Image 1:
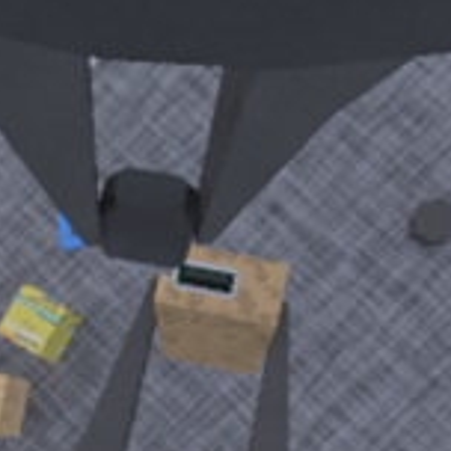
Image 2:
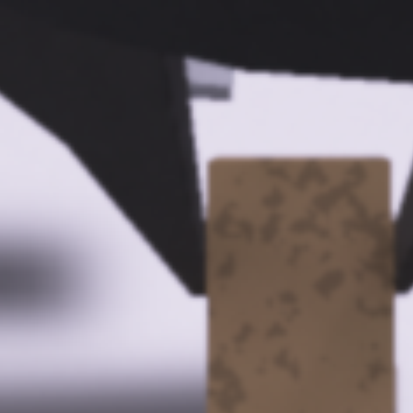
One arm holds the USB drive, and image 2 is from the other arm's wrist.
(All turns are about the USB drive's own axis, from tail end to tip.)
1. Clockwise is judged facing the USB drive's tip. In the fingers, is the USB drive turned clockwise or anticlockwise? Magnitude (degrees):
Anticlockwise, 12 deg
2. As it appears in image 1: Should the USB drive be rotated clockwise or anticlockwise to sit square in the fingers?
Anticlockwise
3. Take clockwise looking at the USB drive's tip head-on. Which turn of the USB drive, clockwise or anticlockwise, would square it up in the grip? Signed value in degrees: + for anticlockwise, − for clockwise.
-12
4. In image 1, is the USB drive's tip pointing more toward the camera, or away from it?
Away
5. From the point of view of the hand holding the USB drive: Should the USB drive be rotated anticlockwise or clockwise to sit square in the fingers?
Anticlockwise
